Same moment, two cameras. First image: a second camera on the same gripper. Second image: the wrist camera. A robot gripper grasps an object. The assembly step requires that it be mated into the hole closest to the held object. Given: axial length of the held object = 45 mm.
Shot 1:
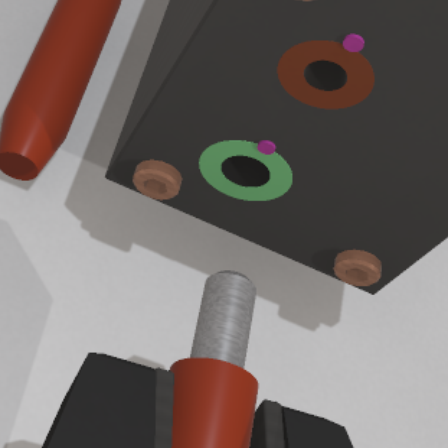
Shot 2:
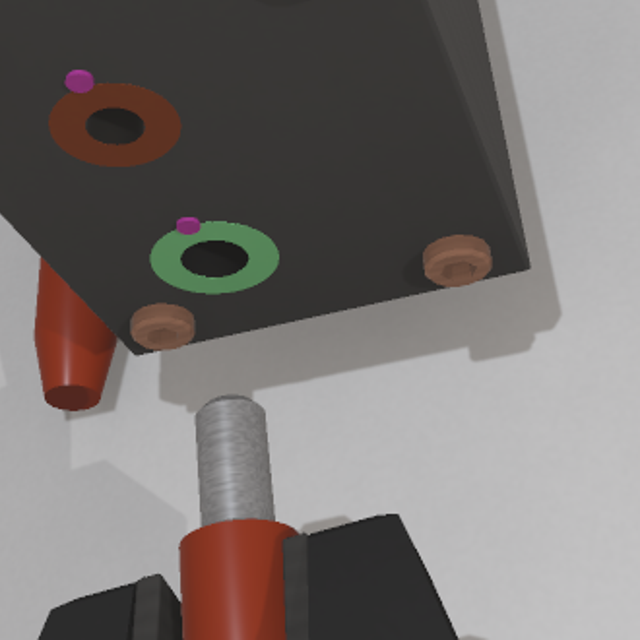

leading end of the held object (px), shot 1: (232, 279)
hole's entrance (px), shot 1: (245, 171)
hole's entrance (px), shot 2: (214, 258)
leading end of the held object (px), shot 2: (229, 406)
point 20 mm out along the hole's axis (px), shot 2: (217, 479)
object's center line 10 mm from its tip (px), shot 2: (238, 529)
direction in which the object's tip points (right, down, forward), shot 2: [-0.07, -0.78, 0.62]
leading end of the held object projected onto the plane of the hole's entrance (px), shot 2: (226, 253)
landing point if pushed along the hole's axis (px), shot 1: (256, 173)
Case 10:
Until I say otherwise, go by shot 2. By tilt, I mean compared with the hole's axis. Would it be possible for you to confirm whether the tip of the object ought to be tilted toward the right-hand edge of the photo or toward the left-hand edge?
It ought to be tilted toward the right-hand edge.
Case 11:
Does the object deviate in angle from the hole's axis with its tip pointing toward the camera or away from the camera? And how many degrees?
0°
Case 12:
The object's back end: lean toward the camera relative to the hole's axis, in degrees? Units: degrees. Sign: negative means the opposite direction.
0
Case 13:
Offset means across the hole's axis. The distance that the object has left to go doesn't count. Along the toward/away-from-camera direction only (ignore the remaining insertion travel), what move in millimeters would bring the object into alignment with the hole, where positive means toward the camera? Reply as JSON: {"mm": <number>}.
{"mm": -0.9}
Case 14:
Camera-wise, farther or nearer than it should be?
Nearer
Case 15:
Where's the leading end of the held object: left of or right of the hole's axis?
right
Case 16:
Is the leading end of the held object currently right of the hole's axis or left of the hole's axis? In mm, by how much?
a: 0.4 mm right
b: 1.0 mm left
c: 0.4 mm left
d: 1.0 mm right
d
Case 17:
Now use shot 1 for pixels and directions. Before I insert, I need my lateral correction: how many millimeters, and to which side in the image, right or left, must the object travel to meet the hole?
1.3 mm, left
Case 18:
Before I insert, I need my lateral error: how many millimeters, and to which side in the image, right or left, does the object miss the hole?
1.3 mm, right
